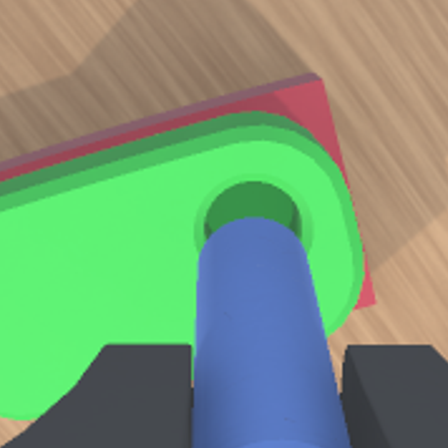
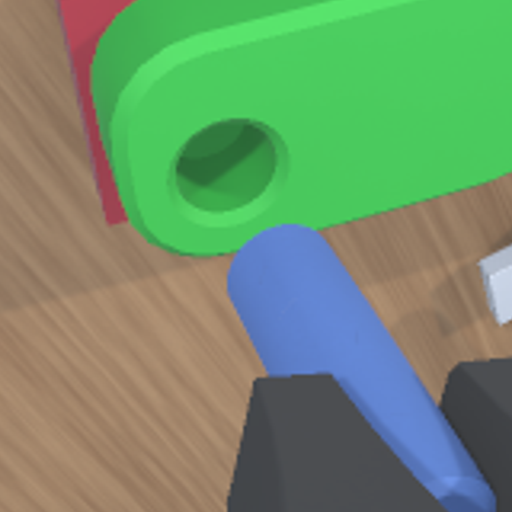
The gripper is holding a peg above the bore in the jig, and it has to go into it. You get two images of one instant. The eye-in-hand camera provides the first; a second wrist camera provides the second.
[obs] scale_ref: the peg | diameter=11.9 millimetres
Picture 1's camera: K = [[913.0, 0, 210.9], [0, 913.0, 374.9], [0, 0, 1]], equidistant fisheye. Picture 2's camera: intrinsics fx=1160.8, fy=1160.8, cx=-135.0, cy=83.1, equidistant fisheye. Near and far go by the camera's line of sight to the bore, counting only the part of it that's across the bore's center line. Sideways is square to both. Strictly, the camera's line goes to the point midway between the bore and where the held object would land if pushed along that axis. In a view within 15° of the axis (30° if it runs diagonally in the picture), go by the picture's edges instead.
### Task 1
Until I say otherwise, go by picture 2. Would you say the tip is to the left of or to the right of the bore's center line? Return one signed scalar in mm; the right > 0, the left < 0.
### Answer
0.4
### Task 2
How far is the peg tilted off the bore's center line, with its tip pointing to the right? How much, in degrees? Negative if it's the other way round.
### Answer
-4
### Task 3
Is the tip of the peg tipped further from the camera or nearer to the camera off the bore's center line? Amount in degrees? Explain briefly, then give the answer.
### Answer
Tip at [277, 268]
20 mm back along its center line: [341, 378]
If it were straight, that would be at [335, 397]
The difference has a component of 13.7 px nearer to the camera
At about 7.02 px/mm, that's 13.7 / 7.02 = 2.0 mm
Its back end leans asin(2.0 / 20) = 6° that way, so its tip points further from the camera
Final answer: 6 degrees further
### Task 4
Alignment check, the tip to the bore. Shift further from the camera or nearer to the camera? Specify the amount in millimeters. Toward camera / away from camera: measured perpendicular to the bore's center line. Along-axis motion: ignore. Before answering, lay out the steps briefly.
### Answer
Picture 2: tip at [277, 268], bore at [229, 174]
Picture 1: tip at [252, 265], bore at [253, 231]
Let g be the gap along the axis, d the offset away from picture 2's camera, and s the offset to the right in picture 2
s ≈ 0.4 mm
In picture 2 it looks 11.4 mm out along the axis: 0.6 g + 0.8 d = 11.4
In picture 1 it looks 3.6 mm out along the axis: 0.26 g - 0.91 d + 0.32 s = 3.6
Solving: g = 17.4 mm, d = 1.2 mm
Final answer: 1.2 mm nearer
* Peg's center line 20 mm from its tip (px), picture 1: [261, 356]
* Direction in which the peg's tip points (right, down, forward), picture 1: [0.00, -0.51, 0.86]
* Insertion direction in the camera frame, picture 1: [0.00, -0.41, 0.91]
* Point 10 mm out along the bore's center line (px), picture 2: [252, 223]
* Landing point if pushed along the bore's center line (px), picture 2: [235, 180]
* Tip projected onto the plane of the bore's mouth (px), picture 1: [246, 225]
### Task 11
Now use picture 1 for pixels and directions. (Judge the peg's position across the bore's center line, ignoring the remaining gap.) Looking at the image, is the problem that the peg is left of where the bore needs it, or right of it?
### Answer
It's left of it.
